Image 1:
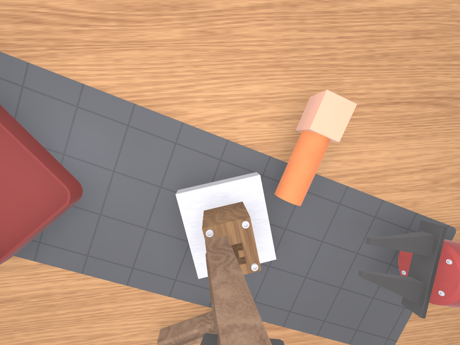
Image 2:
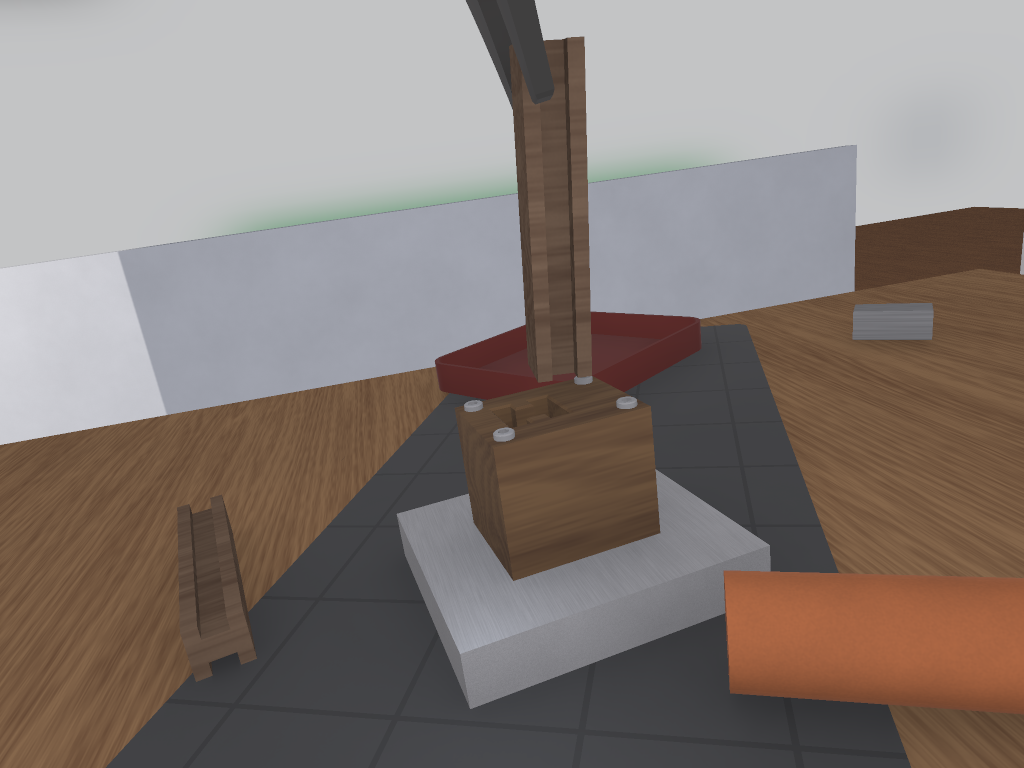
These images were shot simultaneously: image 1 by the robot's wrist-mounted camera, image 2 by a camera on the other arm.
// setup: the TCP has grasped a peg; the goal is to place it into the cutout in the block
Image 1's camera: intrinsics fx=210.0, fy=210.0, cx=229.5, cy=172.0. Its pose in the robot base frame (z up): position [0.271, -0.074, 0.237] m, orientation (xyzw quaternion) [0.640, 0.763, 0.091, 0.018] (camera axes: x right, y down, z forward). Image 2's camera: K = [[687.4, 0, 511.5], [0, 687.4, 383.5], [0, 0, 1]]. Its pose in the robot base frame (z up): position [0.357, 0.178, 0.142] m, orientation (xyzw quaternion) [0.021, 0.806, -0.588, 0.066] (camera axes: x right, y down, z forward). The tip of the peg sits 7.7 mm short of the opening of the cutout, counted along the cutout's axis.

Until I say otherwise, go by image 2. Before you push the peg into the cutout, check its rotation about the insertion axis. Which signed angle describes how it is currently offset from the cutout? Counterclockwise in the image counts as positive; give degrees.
-11°
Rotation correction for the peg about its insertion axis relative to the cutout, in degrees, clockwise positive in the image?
-11
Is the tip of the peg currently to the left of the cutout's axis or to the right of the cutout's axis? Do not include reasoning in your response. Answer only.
right
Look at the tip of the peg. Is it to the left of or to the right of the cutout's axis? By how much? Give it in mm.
right, 11.6 mm
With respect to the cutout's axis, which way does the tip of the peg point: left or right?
left
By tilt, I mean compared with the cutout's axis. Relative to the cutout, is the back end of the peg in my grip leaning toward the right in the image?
Yes
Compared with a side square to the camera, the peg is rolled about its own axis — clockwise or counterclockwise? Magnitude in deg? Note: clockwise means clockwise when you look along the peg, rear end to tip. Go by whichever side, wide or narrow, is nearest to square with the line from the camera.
counterclockwise, 12 degrees
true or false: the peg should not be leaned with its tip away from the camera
true
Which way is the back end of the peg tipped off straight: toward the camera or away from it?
The back end is tipped toward the camera.
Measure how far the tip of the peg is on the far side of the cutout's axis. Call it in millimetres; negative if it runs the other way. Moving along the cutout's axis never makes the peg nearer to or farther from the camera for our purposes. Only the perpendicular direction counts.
16.7
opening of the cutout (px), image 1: (233, 256)
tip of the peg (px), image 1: (216, 247)
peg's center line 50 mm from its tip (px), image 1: (225, 284)
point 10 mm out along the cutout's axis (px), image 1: (234, 262)
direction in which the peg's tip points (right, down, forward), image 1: [-0.18, -0.11, 0.98]
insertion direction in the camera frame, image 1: [-0.09, -0.16, 0.98]
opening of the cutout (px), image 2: (529, 410)
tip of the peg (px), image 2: (559, 369)
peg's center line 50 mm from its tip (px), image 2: (553, 226)
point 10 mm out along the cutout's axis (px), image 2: (526, 382)
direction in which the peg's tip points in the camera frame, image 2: [0.06, 0.92, 0.38]
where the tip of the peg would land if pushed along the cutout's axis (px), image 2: (561, 390)
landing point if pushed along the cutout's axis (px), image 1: (216, 242)
